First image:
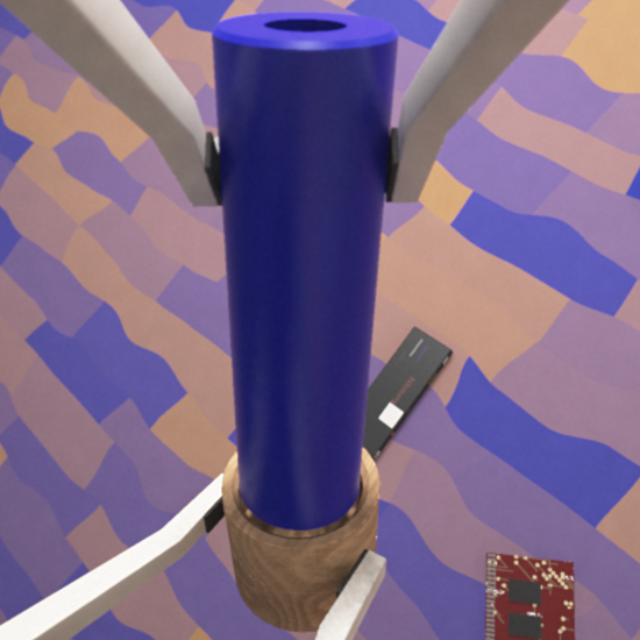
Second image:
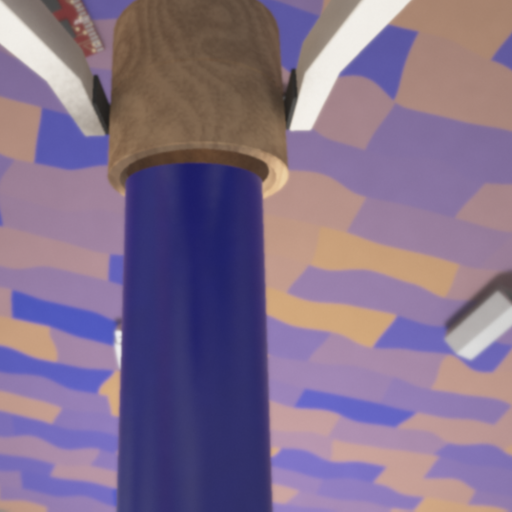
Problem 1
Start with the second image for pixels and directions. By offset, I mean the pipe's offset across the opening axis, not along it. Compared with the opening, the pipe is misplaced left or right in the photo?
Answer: Left
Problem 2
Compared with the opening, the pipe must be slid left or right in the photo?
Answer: Right
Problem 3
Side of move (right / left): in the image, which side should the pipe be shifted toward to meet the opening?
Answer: Right
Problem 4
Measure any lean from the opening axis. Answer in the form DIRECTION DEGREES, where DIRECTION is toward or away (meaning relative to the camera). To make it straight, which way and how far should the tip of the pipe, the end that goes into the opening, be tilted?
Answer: away 4
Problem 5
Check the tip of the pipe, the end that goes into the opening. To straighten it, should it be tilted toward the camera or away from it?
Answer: Away from it
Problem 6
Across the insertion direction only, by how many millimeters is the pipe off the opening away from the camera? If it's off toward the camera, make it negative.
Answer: -2.0 mm
